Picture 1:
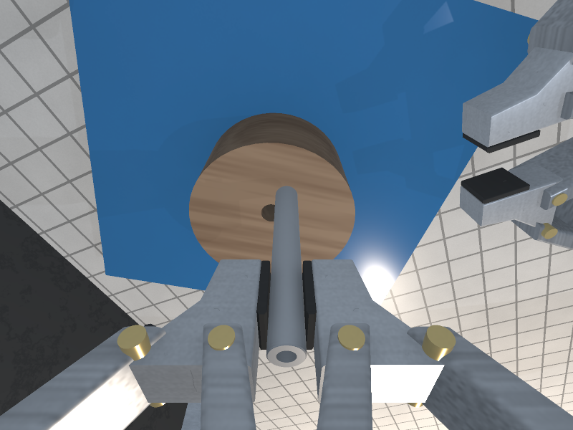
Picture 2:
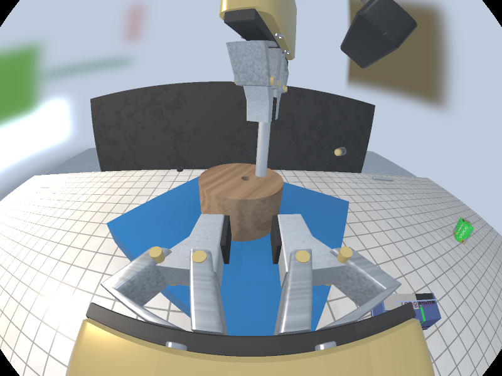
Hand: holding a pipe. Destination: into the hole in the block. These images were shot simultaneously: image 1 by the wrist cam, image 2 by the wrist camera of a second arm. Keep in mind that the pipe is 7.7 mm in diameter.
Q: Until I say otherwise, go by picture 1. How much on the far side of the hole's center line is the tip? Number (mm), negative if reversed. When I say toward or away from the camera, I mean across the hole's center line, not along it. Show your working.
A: Picture 1: tip at (286, 195), hole at (271, 213)
Picture 2: tip at (260, 174), hole at (246, 178)
Let g be the gap along the axis, d the offset away from picture 1's camera, and s the offset to the right in picture 1
s ≈ 5.3 mm
In picture 1 it looks -6.5 mm out along the axis: 0.56 g + 0.83 d - 0.03 s = -6.5
In picture 2 it looks 2.9 mm out along the axis: 0.91 g + 0.14 d - 0.39 s = 2.9
Solving: g = 7.4 mm, d = -12.6 mm
Final answer: -12.6
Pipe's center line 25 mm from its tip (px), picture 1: (286, 240)
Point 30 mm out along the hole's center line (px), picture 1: (267, 266)
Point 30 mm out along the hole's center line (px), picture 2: (248, 140)
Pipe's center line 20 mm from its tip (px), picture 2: (262, 147)
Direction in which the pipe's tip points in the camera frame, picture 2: [-0.05, 0.89, 0.46]
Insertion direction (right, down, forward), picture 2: [-0.05, 0.89, 0.46]
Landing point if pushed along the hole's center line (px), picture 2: (259, 184)
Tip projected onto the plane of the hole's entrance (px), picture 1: (286, 185)
